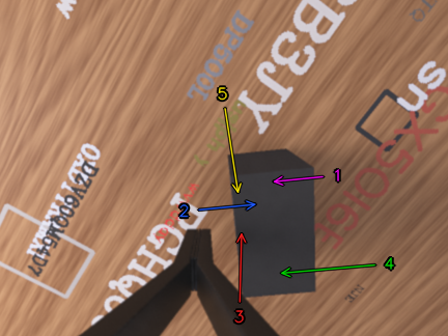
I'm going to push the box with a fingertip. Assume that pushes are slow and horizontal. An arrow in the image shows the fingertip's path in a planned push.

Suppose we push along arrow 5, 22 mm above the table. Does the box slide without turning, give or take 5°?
No

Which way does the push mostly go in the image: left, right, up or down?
down

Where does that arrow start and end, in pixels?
From [225, 108] to [237, 192]
